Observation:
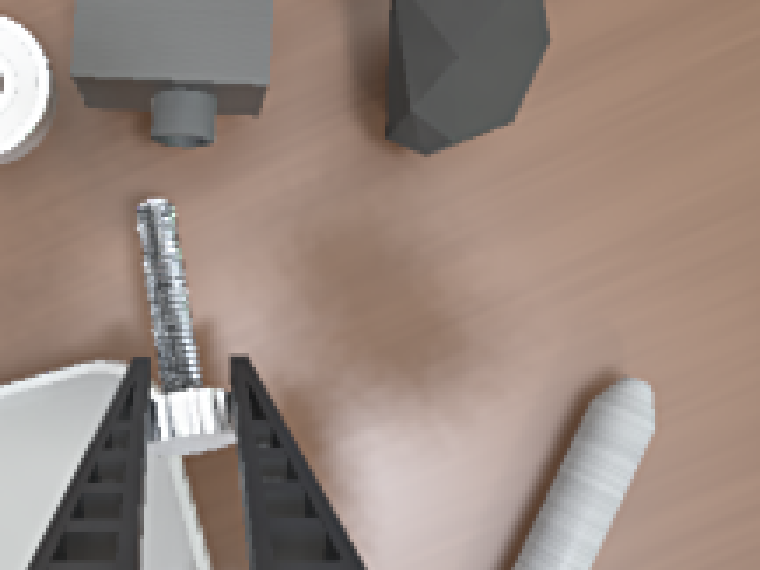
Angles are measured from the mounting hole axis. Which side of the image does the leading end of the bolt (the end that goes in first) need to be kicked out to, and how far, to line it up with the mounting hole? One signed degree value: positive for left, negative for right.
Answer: -11°
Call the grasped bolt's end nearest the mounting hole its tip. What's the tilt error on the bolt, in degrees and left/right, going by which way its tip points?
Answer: 11° left
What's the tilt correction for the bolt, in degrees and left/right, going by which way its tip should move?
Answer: 11° right
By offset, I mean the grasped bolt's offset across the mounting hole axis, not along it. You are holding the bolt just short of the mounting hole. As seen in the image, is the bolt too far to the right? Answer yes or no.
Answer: No
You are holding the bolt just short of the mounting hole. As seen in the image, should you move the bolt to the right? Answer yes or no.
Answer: Yes
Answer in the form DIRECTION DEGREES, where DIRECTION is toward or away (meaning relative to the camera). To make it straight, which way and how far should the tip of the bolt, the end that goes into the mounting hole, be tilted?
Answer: toward 19
